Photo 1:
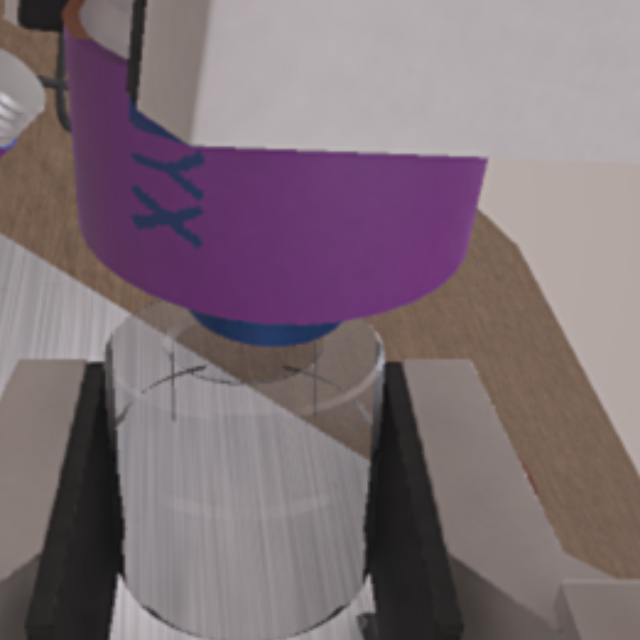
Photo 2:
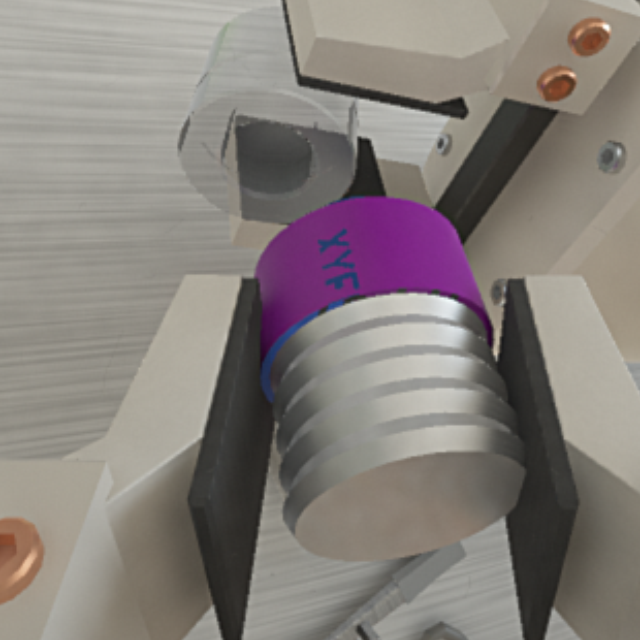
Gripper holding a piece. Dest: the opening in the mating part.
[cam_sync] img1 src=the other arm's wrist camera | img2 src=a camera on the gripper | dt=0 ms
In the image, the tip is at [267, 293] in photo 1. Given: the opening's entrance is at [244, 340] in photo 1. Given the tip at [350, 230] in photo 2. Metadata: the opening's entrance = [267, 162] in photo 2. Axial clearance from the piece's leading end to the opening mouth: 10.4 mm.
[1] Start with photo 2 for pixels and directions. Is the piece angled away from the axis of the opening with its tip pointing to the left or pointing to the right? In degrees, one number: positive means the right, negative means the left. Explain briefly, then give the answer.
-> Tip at [350, 230]
30 mm back along its center line: [397, 438]
If it were straight, that would be at [340, 439]
The difference has a component of 57.4 px to the right
At about 9.6 px/mm, that's 57.4 / 9.6 = 6.0 mm
Its rear end leans asin(6.0 / 30) = 12° that way, so its tip points to the left
Answer: -12
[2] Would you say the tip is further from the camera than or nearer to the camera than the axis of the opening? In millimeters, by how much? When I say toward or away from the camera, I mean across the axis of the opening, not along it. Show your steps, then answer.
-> Photo 2: tip at [350, 230], opening at [267, 162]
Photo 1: tip at [267, 293], opening at [244, 340]
Let g be the gap along the axis, d the offset away from photo 2's camera, and s the offset to the right in photo 2
s ≈ 12.5 mm
In photo 2 it looks 6.9 mm out along the axis: 0.65 g + 0.75 d - 0.07 s = 6.9
In photo 1 it looks 3.4 mm out along the axis: 0.89 g - 0.11 d - 0.45 s = 3.4
Solving: g = 10.3 mm, d = 1.4 mm
Answer: 1.4 mm further
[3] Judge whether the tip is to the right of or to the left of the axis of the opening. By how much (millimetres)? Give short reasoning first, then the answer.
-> Tip at [350, 230], opening at [267, 162]
Gap along the axis ≈ 10.4 mm
Pushed straight in, it lands at [352, 179]
Its miss has a component of 86.4 px to the right
Scale that way ≈ 6.94 px/mm
Offset = 86.4 / 6.94 = 12.4 mm
Answer: 12.4 mm right
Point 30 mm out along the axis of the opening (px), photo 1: [244, 5]
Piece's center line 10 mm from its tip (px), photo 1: [276, 173]
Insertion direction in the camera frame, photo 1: [0.00, 0.94, 0.34]
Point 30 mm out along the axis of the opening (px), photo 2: [234, 335]
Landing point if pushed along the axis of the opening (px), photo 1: [265, 415]
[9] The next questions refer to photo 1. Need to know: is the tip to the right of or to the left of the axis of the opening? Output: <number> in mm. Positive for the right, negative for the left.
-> 1.8
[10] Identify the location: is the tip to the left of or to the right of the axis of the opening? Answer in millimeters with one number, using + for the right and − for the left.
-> 1.8
